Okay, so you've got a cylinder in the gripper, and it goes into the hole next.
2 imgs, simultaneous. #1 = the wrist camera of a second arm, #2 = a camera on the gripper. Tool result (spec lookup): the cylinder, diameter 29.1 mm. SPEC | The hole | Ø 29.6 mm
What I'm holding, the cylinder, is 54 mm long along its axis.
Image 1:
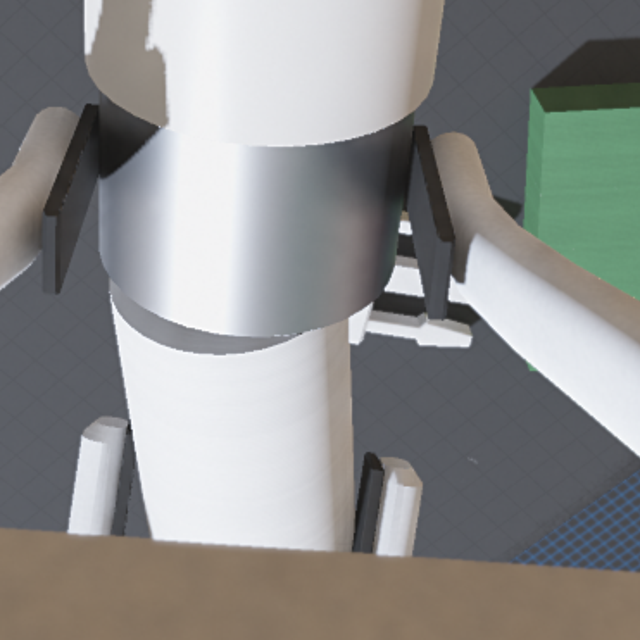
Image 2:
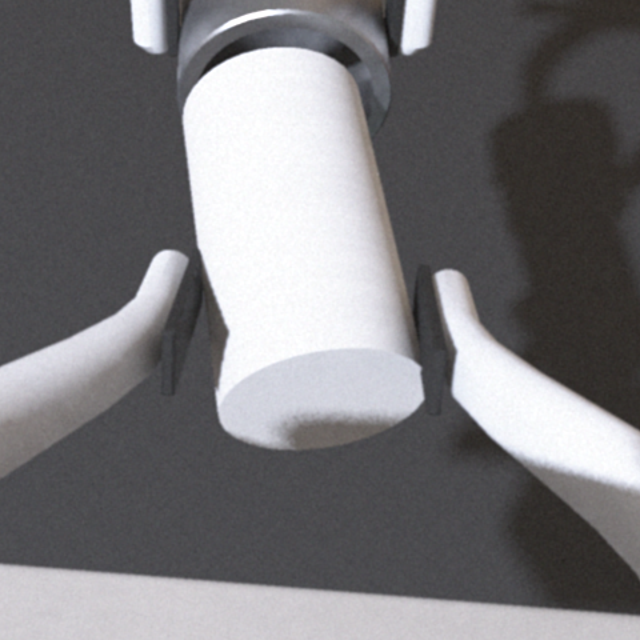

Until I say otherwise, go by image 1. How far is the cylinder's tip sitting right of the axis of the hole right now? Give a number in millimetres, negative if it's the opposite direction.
-2.2
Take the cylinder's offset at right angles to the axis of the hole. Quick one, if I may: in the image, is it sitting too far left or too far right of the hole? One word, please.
left
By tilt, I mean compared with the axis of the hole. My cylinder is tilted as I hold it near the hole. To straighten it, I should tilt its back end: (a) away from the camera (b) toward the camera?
b
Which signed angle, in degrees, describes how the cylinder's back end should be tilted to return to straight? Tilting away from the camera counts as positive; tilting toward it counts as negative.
-5.2°
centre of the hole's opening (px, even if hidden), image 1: (247,247)
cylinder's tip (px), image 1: (227,271)
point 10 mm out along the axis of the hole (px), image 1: (242,313)
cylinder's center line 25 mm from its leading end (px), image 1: (241,415)
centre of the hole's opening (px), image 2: (284,100)
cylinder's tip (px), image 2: (272,113)
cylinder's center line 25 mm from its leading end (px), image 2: (294,236)
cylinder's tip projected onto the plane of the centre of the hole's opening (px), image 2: (271,98)
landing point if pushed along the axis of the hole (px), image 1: (229,247)
